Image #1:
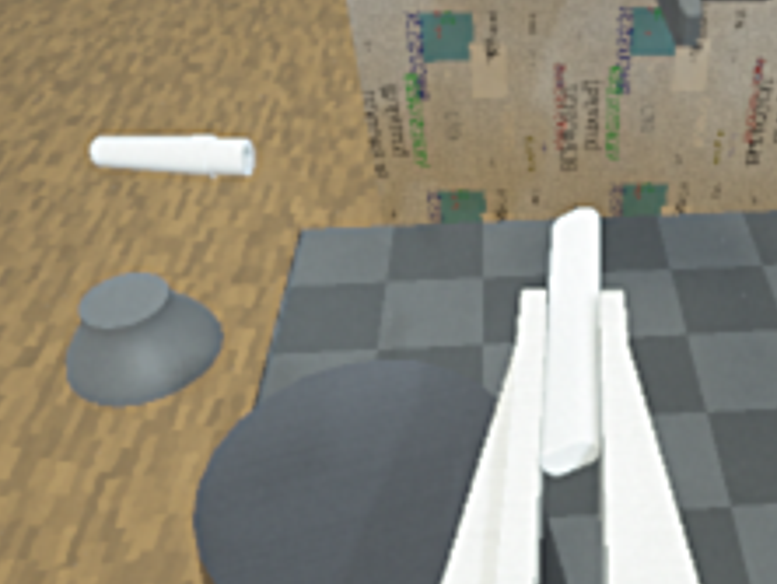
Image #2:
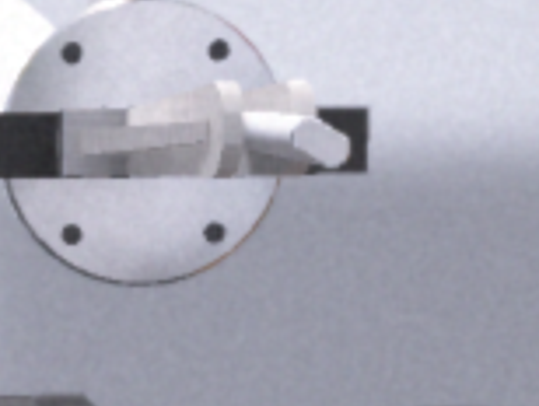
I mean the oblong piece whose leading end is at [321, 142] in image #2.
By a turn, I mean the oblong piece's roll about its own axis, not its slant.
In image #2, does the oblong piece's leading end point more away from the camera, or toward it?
Toward
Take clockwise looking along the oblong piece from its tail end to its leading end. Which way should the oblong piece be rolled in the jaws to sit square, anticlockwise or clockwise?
Clockwise
